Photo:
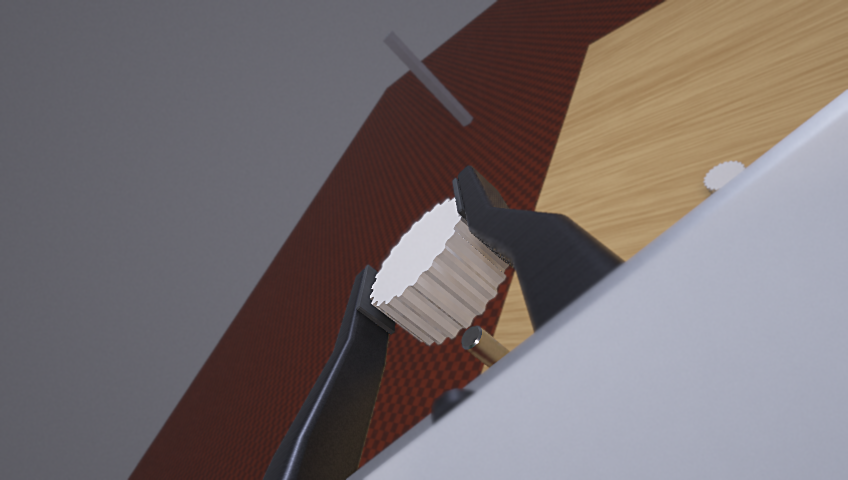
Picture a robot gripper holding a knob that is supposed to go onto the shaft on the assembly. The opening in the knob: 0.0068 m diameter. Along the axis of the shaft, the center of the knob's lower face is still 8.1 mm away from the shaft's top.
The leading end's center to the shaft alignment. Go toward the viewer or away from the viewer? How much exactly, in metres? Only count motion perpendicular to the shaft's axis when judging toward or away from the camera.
0.003 m toward
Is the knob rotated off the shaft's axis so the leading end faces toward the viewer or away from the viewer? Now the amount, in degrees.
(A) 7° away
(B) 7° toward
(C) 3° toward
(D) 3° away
B
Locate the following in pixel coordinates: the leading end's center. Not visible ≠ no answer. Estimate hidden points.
(461, 288)
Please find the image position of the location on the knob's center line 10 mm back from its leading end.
(431, 263)
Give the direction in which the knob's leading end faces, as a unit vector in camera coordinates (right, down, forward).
[0.73, 0.62, 0.30]
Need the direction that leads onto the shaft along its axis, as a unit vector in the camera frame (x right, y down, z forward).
[0.69, 0.59, 0.41]
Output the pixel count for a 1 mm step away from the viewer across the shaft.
2.5
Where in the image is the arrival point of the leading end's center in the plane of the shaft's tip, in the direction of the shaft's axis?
(483, 306)
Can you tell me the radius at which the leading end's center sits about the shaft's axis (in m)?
0.008
